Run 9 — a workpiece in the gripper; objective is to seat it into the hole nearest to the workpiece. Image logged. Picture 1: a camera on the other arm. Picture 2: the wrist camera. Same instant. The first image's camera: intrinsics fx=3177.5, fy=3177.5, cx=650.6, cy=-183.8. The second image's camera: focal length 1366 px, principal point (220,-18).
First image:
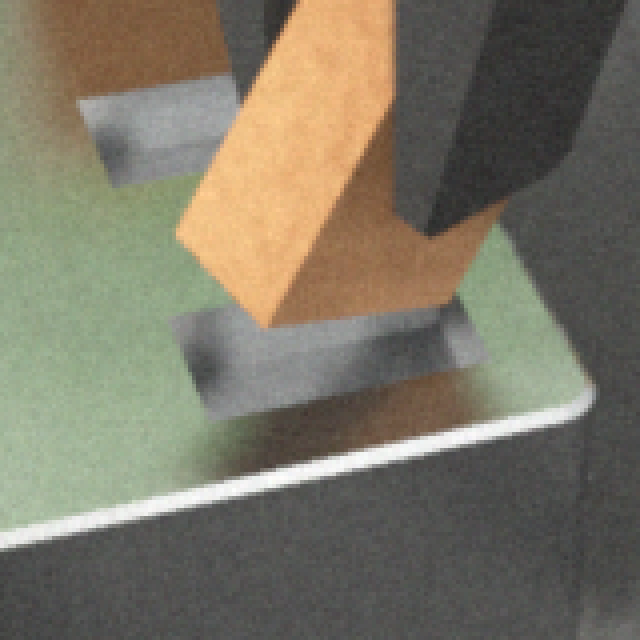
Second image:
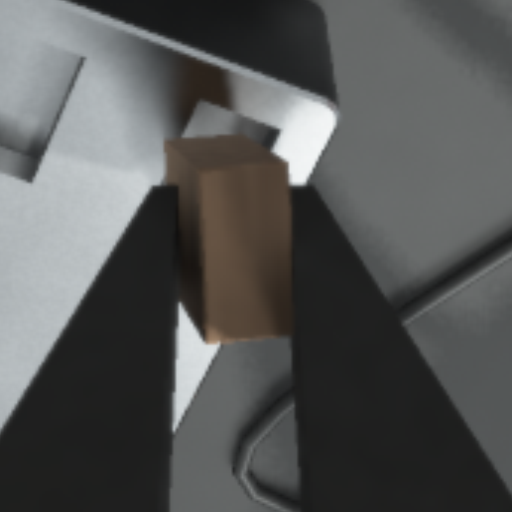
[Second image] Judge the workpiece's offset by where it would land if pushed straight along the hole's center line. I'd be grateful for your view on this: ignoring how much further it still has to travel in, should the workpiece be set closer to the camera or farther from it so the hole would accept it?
closer
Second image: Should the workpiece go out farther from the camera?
No
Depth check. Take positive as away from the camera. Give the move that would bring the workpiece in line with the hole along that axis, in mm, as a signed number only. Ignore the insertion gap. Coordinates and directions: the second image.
-1
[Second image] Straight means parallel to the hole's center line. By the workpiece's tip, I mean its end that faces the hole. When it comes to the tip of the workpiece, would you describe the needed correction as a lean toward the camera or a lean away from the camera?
Toward
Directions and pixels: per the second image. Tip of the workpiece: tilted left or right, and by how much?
Left by 10°
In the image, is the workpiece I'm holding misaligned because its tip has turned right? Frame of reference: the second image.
No
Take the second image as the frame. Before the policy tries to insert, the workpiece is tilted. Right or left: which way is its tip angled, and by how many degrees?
Left, 10 degrees
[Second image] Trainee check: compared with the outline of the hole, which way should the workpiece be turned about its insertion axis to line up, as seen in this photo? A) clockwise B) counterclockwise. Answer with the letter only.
A
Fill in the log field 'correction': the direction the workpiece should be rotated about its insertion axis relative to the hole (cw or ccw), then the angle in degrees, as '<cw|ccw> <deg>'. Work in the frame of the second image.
cw 23
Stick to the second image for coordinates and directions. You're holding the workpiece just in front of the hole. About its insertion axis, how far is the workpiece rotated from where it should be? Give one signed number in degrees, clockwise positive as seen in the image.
-23°
